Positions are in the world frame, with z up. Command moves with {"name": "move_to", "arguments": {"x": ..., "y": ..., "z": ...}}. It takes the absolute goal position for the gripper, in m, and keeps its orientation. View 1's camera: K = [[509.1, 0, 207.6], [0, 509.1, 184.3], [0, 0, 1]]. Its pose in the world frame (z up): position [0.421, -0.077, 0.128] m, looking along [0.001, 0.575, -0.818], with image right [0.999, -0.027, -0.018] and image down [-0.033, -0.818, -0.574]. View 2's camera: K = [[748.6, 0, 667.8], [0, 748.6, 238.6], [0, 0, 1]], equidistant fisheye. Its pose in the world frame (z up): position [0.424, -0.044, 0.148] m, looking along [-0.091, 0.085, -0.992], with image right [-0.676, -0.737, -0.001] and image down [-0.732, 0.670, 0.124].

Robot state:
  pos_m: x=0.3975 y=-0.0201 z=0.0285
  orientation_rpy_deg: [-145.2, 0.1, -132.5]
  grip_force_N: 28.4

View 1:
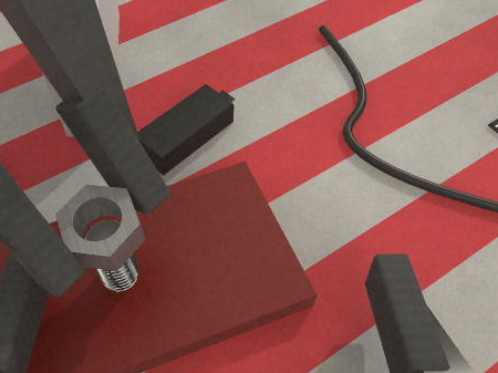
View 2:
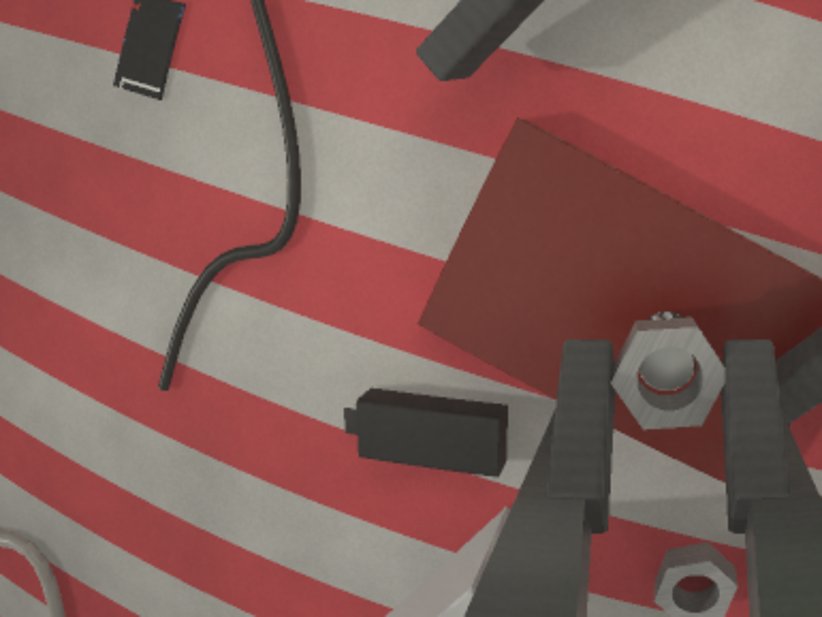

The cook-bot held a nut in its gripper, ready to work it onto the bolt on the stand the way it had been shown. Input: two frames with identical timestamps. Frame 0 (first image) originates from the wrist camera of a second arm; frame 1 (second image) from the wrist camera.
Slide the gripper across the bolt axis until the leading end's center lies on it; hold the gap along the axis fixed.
{"name": "move_to", "arguments": {"x": 0.3975, "y": -0.0201, "z": 0.0285}}
